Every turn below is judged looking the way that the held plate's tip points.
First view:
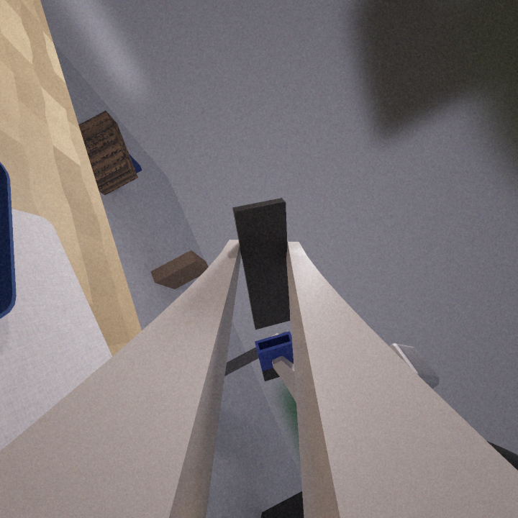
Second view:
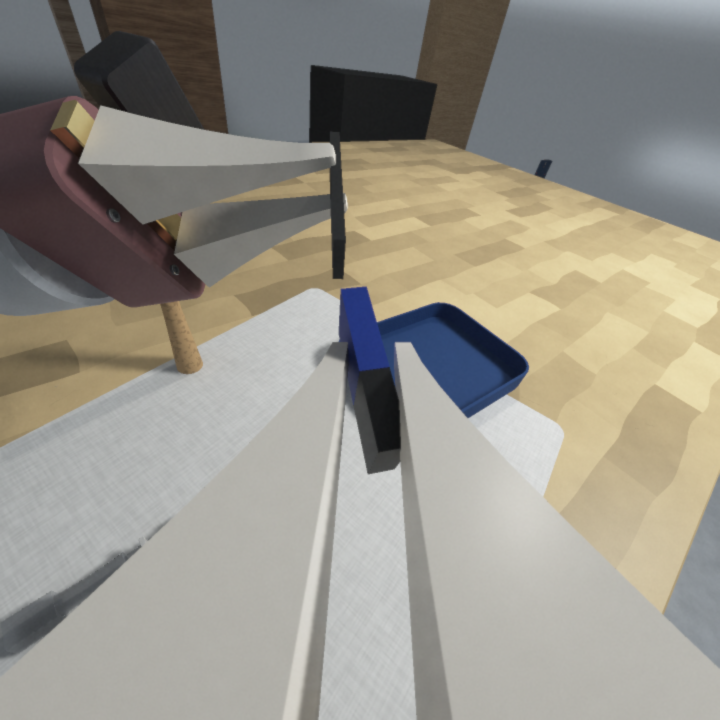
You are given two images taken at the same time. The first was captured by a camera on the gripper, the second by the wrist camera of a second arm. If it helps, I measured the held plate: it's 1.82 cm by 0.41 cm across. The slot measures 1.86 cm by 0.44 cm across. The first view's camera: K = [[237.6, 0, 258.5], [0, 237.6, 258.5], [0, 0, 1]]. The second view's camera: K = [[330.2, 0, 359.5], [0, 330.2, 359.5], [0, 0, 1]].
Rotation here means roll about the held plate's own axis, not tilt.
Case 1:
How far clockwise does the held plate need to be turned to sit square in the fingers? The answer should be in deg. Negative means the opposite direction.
+16

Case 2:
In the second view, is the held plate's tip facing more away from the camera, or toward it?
Toward
